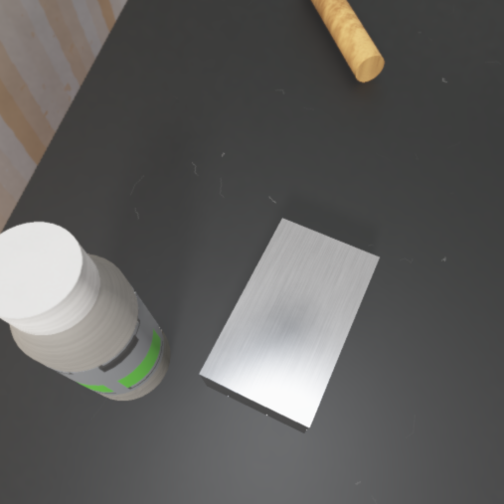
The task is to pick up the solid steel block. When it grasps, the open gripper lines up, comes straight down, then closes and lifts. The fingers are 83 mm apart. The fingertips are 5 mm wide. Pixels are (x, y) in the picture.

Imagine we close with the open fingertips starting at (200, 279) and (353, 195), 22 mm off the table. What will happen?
It slips out as the fingers close.
